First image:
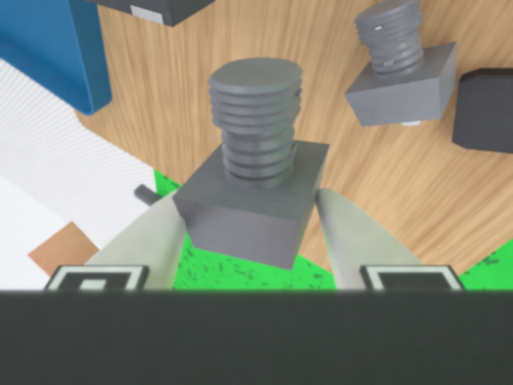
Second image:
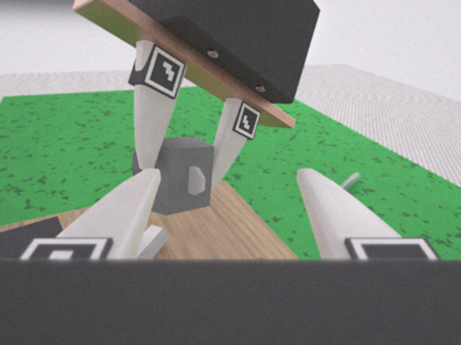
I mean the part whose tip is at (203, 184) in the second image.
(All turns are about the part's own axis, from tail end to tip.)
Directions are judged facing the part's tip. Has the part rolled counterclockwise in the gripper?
yes
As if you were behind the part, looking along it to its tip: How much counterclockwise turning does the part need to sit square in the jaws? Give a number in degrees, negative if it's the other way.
+20
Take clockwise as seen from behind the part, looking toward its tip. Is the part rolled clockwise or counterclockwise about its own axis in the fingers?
clockwise
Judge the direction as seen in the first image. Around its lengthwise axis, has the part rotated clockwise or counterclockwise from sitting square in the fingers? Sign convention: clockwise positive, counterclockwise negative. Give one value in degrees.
+20
